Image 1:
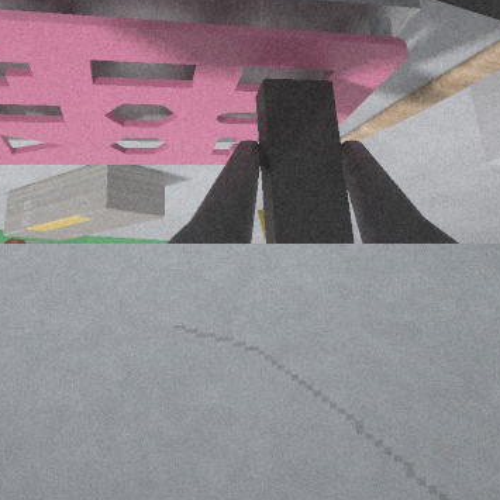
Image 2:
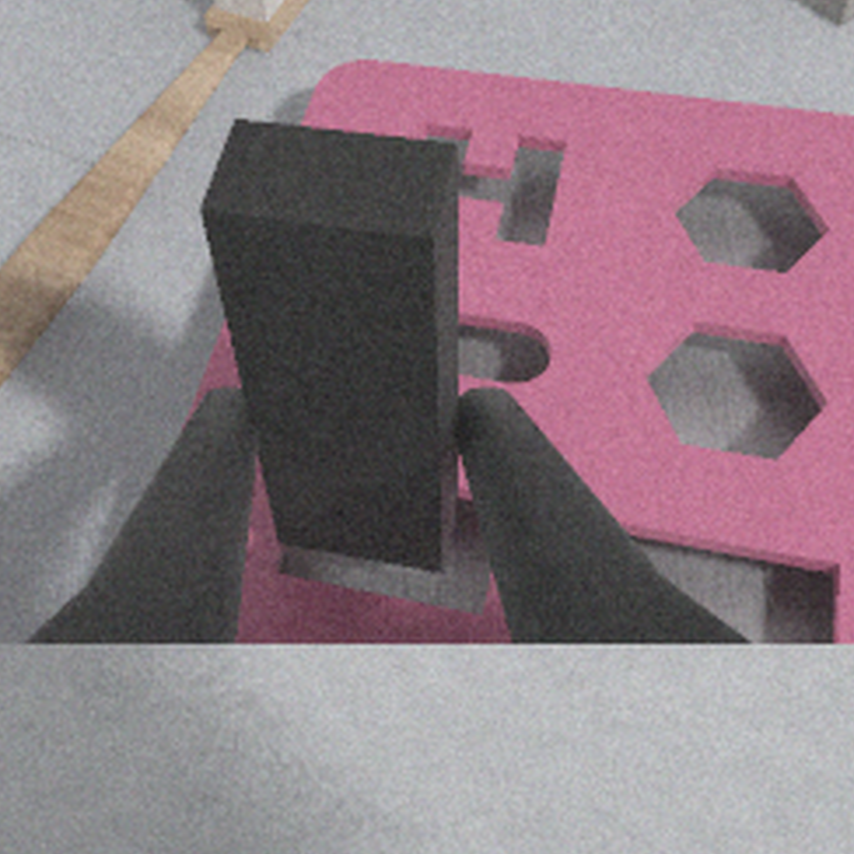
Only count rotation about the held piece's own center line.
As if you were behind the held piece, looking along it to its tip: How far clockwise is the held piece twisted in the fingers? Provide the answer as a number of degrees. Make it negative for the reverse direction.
+14

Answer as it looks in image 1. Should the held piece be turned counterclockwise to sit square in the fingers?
Yes

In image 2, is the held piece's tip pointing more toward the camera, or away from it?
Away
